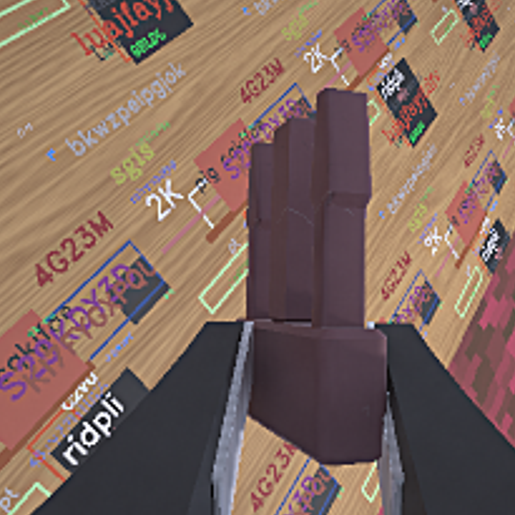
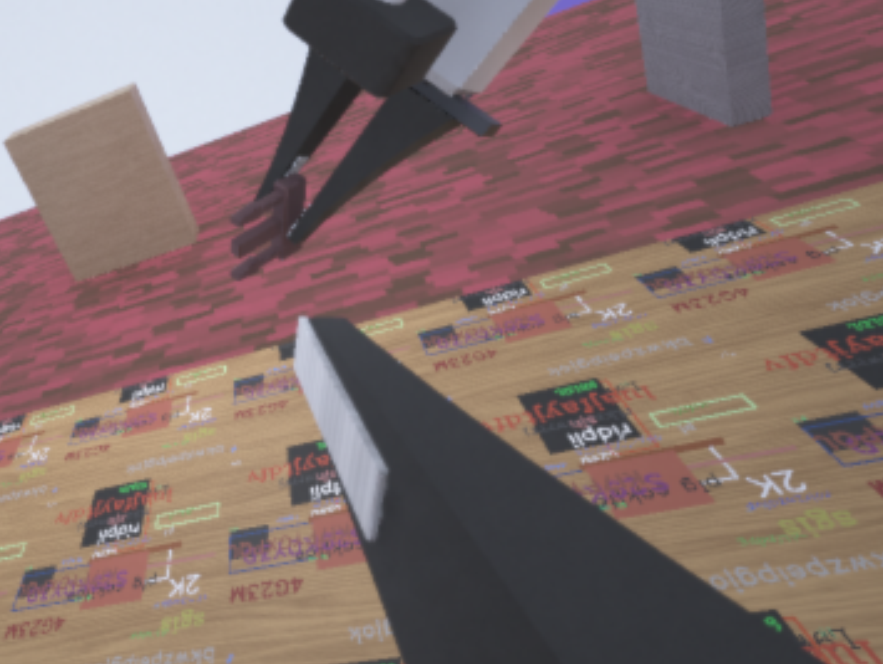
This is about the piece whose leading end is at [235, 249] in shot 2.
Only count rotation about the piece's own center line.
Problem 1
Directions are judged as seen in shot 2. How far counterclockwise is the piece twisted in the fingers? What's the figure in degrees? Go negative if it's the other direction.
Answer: 21
